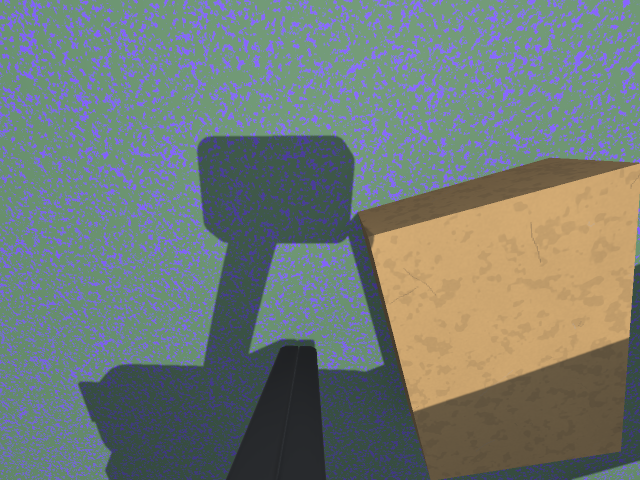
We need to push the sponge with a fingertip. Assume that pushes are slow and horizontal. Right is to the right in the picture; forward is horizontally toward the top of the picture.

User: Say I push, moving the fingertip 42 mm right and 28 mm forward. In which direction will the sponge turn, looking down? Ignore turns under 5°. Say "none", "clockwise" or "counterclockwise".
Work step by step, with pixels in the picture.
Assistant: The push goes from [298, 351] to [420, 287].
In the picture, it goes mostly right.
The center of mass is at [486, 329]. Projected to the push's height, it's at [474, 314].
The push's line passes above the center of mass.
Pushing right, above the center of mass, turns it clockwise.
Answer: clockwise

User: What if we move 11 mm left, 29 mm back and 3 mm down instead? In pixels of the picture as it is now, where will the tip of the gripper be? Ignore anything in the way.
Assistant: [275, 400]
